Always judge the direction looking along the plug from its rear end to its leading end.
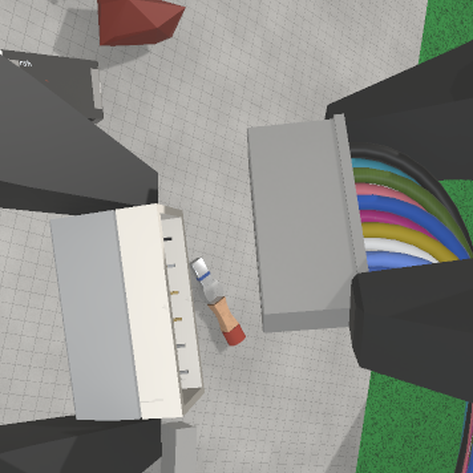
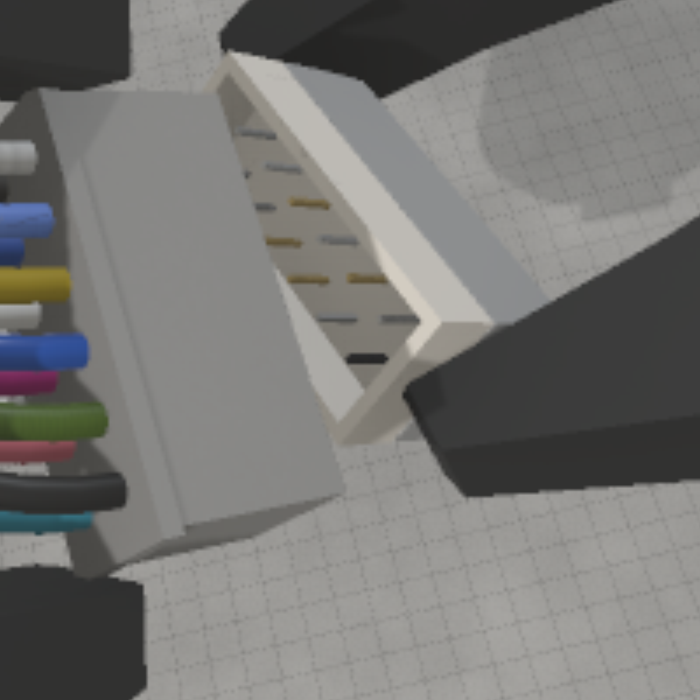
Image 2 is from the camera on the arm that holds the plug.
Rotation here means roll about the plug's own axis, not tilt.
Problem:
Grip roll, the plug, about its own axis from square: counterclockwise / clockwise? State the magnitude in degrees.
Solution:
Counterclockwise, 21 degrees
